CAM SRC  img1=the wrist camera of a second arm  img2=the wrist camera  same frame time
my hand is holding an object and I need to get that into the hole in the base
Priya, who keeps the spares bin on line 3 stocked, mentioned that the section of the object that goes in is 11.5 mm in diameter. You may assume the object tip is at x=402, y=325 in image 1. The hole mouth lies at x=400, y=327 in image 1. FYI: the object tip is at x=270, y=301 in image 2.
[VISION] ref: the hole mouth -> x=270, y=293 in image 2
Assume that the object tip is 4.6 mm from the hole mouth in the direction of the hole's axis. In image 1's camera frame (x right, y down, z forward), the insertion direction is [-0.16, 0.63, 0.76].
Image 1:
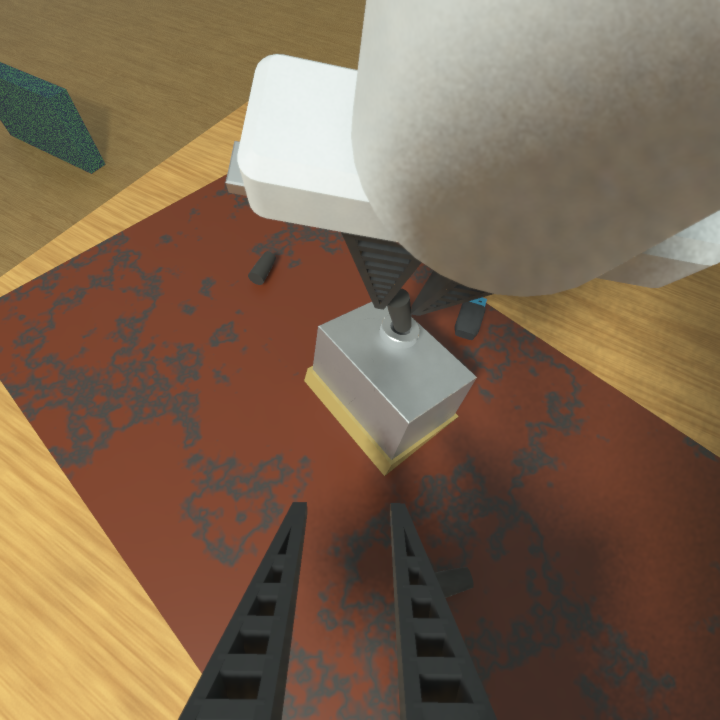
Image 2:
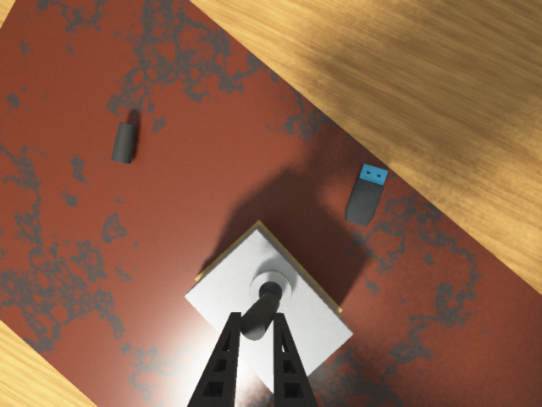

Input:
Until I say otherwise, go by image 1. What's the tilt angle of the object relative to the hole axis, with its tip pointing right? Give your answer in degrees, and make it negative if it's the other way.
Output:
17
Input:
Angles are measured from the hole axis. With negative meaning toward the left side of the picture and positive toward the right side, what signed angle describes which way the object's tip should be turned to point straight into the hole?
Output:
-17°
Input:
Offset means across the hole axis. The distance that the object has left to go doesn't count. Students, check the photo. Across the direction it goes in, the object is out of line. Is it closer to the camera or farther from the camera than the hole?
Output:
Closer
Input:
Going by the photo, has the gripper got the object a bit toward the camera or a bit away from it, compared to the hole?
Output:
A bit toward the camera, 3 mm.
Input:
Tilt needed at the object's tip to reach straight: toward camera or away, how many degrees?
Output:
Toward, 15°
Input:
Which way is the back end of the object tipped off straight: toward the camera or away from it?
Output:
The back end is tipped toward the camera.
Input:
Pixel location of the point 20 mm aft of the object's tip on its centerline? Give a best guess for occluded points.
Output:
x=398, y=302
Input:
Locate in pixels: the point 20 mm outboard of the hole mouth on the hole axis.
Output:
x=409, y=300
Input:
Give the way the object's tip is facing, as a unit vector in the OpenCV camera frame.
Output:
[0.19, 0.50, 0.85]
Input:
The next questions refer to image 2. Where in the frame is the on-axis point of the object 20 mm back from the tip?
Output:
x=255, y=322
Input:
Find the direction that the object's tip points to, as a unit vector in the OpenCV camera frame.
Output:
[0.34, -0.18, 0.92]
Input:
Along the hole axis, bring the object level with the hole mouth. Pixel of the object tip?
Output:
x=270, y=299
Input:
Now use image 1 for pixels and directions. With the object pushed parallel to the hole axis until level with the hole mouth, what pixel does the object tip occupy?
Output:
x=400, y=330
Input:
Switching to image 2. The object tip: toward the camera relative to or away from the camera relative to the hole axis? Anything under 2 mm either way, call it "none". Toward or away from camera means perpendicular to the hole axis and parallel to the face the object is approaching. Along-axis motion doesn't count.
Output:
away
